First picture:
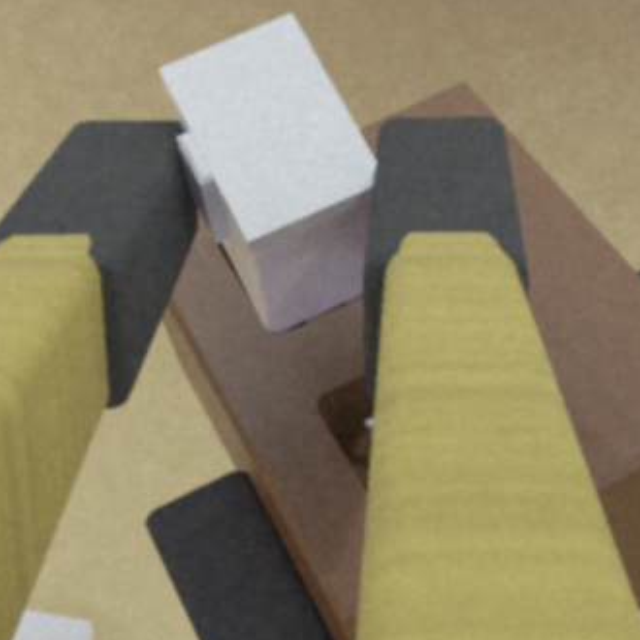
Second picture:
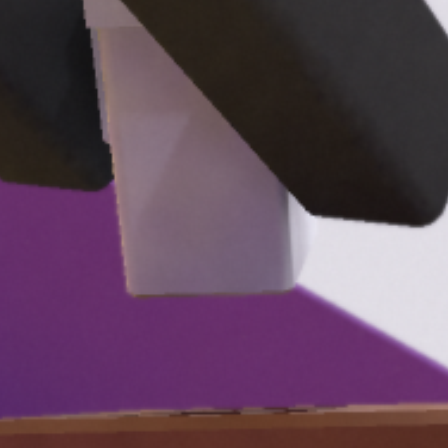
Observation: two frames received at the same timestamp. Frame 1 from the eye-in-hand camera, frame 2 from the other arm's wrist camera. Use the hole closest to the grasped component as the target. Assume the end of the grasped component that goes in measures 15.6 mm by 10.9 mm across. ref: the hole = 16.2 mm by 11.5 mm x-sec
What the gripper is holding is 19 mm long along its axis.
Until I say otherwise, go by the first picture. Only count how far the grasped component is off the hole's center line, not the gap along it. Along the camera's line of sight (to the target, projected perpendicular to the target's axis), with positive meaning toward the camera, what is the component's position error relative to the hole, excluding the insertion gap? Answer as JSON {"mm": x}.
{"mm": 7}
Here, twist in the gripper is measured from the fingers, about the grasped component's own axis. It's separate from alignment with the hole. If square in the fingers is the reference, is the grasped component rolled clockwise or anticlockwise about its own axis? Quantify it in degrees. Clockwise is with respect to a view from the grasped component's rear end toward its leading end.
Anticlockwise, 26.6°
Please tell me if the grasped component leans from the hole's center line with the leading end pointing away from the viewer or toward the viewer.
Away
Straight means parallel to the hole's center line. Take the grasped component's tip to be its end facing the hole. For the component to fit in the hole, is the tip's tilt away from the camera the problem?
Yes
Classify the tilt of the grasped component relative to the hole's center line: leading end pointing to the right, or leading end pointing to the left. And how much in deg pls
Left, 3.4°
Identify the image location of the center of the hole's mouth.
(295, 259)
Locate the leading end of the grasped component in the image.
(289, 238)
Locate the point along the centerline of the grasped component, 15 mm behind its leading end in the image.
(274, 149)
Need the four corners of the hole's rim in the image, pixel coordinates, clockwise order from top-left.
(209, 234), (316, 185), (387, 285), (273, 339)
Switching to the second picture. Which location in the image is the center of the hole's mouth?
(267, 408)
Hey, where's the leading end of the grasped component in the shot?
(227, 263)
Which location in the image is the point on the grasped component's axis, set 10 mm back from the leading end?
(212, 113)
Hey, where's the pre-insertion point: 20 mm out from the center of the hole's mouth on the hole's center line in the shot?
(256, 121)
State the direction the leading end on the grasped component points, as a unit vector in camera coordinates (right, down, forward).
[0.04, 0.89, 0.45]
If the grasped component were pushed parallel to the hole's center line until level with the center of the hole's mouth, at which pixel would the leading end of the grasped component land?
(232, 410)
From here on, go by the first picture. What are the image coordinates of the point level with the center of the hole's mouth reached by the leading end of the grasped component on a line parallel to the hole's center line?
(312, 313)
